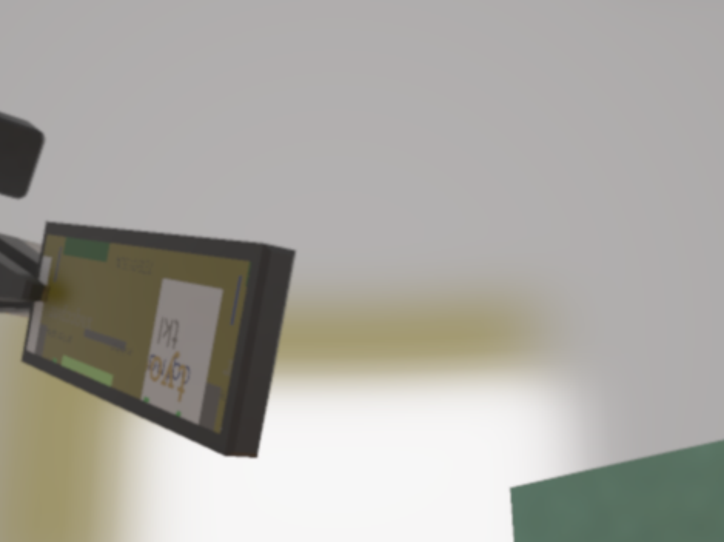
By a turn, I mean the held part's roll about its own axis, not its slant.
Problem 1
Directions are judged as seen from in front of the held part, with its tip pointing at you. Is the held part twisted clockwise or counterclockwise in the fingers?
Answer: Counterclockwise

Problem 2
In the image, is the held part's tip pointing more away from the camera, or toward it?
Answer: Toward

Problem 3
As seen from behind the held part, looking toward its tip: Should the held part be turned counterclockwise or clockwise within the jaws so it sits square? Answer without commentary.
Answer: Counterclockwise

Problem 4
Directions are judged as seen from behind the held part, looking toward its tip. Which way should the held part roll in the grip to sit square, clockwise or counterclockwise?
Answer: Counterclockwise
